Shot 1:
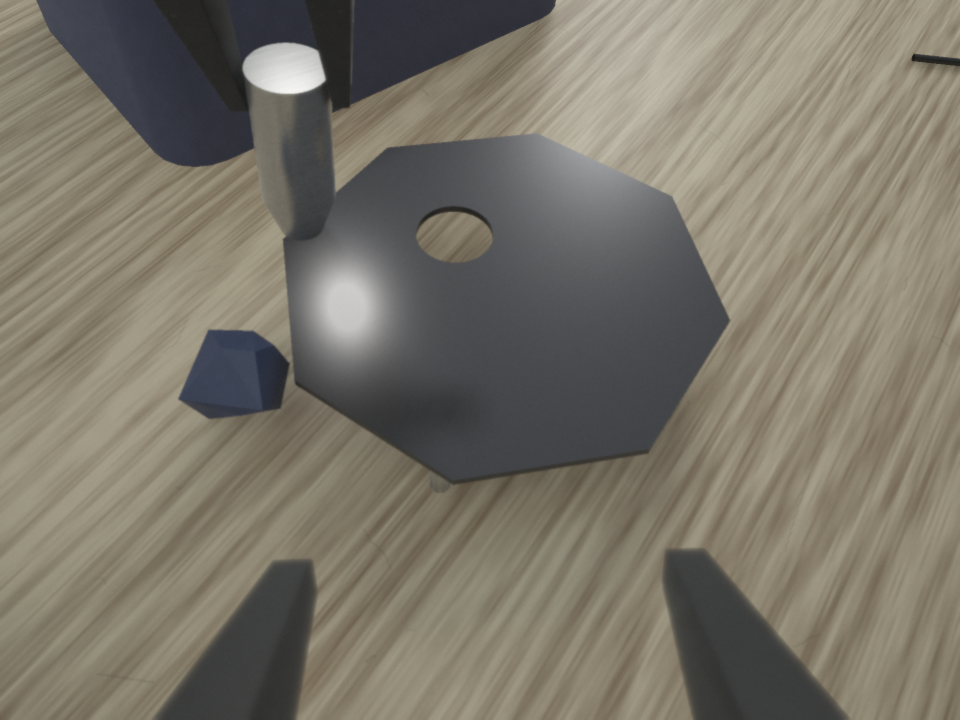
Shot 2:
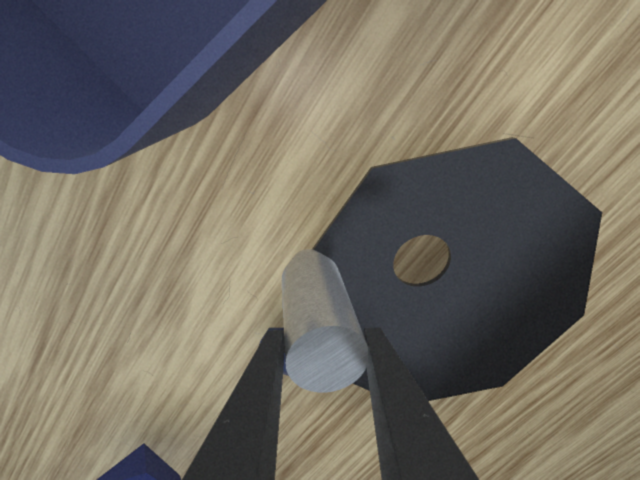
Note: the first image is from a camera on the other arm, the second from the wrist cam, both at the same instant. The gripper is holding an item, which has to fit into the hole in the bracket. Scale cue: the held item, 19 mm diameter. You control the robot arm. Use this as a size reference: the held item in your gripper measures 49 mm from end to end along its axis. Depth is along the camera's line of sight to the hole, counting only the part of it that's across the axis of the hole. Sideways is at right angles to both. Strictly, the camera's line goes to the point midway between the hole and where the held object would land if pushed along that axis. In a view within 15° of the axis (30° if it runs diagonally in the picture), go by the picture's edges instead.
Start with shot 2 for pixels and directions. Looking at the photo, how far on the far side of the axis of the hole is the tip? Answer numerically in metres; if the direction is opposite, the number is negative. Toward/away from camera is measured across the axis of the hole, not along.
-0.016
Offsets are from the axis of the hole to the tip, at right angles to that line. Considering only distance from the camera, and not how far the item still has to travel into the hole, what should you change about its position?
Move it farther from the camera
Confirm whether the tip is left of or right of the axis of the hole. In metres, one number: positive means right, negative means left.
-0.038
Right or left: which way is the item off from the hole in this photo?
It's off to the left.
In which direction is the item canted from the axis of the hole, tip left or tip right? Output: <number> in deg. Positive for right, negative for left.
-4
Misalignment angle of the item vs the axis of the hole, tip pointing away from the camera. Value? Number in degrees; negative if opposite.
1
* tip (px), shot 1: [301, 225]
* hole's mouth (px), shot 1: [454, 233]
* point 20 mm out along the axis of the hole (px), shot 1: [456, 178]
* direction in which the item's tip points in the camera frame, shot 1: [-0.11, 0.60, 0.79]
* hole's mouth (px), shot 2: [422, 261]
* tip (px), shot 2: [307, 264]
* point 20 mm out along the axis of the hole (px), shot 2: [443, 292]
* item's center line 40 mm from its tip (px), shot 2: [322, 336]
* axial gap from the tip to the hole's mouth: 0.001 m
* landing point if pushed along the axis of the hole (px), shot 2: [307, 263]
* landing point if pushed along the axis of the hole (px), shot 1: [302, 226]
